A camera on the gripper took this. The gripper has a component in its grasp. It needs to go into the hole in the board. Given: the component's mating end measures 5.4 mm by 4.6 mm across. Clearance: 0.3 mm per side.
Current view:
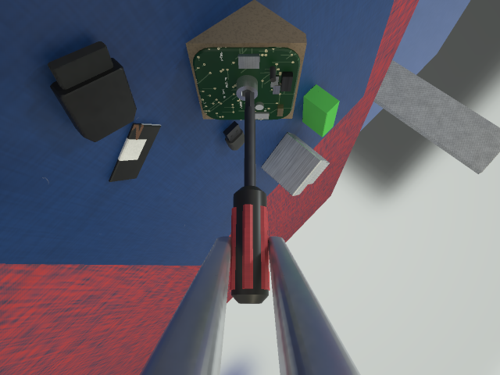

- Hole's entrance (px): (247, 93)
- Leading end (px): (249, 93)
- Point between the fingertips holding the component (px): (250, 241)
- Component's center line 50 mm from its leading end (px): (249, 181)
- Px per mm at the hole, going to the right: 1.9
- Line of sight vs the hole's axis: 48 deg
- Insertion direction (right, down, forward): [0.00, -0.91, 0.42]
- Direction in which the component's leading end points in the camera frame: [0.00, -0.92, 0.38]
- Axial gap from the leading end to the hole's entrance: 0.13 cm
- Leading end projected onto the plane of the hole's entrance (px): (249, 91)
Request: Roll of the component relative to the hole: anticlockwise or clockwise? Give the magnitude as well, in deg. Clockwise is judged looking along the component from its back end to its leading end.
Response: Can't tell exactly from this view: somewhere between 15 deg clockwise and 18 deg anticlockwise. A closer look or another angle would help.
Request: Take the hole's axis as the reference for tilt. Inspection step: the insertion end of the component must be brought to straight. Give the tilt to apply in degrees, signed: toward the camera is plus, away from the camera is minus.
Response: -2°
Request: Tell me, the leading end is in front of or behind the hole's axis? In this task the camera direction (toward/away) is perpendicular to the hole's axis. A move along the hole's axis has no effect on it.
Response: In front
